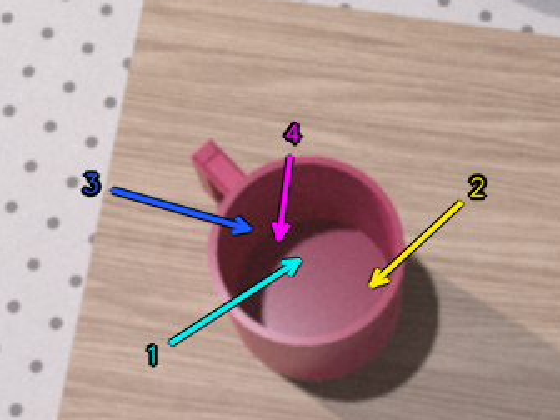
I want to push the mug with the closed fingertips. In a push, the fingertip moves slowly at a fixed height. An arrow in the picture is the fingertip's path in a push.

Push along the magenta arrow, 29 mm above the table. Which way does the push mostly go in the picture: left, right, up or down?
down

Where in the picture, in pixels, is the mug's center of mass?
[302, 268]

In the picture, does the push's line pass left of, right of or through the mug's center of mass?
Left of it

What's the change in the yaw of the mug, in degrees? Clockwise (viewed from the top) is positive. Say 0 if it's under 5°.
-23
